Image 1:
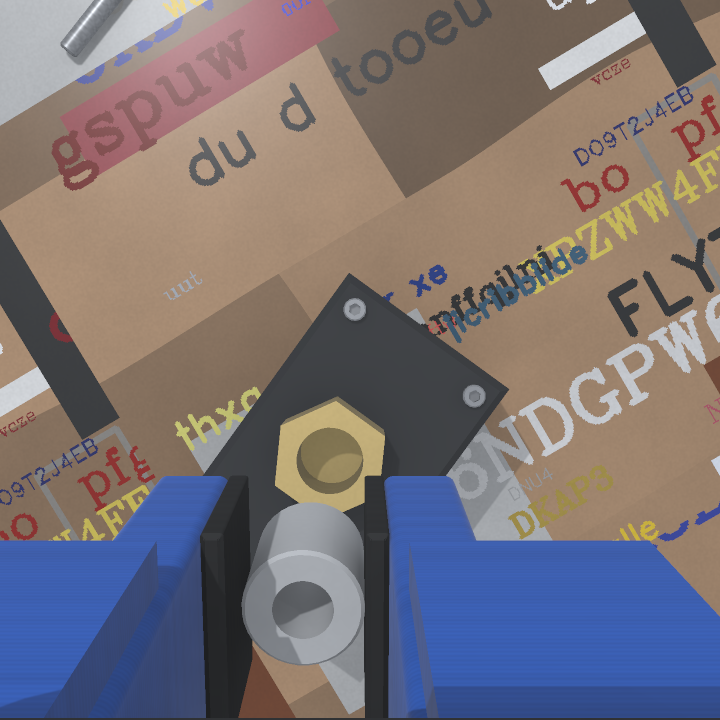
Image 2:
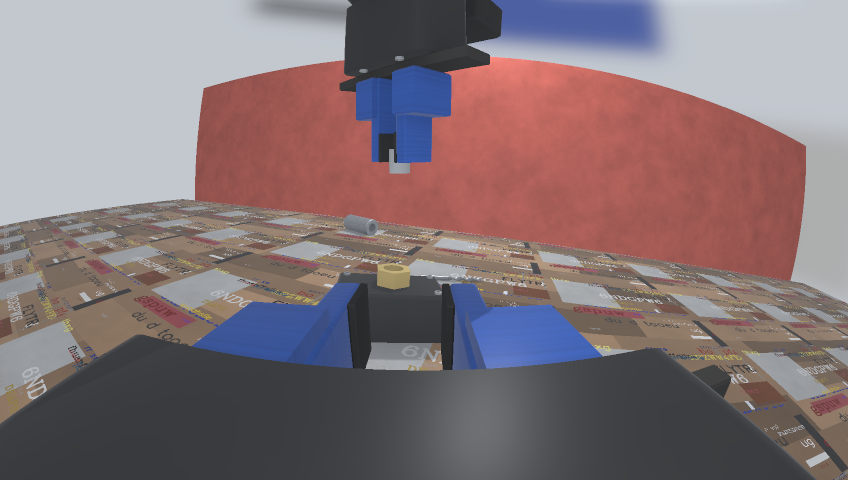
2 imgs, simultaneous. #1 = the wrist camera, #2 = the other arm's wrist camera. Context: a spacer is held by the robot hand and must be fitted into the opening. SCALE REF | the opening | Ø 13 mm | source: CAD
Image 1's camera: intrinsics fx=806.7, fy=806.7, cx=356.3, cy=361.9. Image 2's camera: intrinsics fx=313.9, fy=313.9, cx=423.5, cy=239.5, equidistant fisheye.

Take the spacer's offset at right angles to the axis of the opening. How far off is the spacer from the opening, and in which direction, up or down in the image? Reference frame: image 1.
1.1 mm down
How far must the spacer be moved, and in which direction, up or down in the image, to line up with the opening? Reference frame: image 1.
1.1 mm up
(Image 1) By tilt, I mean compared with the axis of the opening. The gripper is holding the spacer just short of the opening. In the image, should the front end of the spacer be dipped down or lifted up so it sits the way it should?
down
